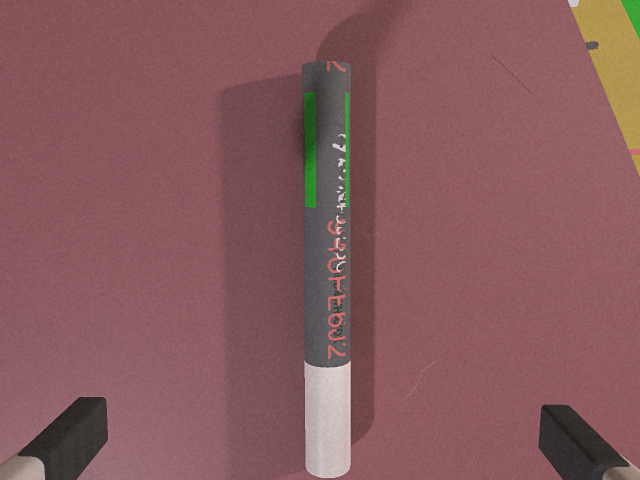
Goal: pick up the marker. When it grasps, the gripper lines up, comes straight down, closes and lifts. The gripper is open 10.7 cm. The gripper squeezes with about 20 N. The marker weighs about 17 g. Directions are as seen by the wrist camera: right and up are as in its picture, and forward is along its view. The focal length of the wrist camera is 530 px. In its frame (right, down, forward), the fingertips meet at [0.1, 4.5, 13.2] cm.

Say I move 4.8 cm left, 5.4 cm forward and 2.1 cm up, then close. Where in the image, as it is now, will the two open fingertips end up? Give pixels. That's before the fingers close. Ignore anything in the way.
[32, 306] and [337, 310]

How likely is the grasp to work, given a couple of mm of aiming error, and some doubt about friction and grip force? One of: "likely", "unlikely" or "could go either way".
unlikely

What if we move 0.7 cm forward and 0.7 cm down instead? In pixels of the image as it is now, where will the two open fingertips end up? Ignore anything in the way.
[119, 437] and [527, 444]
